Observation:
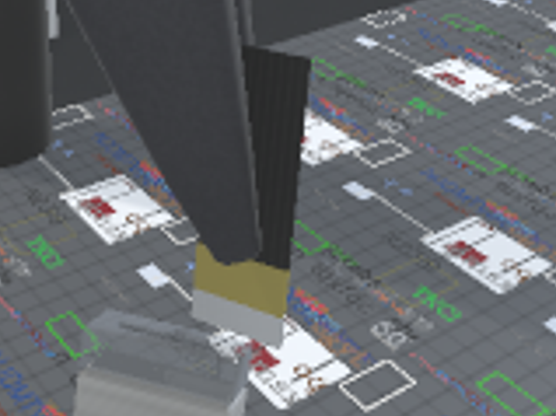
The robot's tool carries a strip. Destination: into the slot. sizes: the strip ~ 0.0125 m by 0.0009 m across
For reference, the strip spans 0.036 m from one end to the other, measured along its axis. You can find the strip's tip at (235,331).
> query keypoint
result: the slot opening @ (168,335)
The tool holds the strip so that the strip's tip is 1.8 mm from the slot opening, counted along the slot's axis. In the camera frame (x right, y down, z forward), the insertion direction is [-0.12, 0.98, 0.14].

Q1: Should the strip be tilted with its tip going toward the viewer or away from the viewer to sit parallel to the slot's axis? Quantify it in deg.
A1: Toward, 6°

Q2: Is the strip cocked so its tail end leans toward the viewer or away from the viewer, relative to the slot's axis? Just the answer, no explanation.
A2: Toward

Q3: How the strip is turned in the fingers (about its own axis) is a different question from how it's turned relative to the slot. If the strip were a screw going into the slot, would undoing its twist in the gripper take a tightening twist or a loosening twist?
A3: It would take a loosening twist of 24 degrees.

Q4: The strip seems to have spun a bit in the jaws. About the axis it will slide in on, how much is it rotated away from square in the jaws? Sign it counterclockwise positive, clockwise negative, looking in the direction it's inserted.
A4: -24°

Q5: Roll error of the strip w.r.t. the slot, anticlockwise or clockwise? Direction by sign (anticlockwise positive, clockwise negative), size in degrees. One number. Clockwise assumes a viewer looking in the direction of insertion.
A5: -14

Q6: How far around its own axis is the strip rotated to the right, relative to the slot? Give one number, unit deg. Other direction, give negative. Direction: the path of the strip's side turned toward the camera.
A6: -14

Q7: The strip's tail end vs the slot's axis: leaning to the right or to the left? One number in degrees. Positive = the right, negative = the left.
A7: -2

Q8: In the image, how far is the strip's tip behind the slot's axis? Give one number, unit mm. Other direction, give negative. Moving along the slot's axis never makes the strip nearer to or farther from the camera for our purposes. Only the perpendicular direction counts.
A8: -0.2

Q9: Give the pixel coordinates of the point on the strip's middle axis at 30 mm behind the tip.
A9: (257,95)

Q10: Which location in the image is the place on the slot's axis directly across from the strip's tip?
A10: (170,321)

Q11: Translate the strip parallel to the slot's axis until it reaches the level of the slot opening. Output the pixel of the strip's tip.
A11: (233,345)
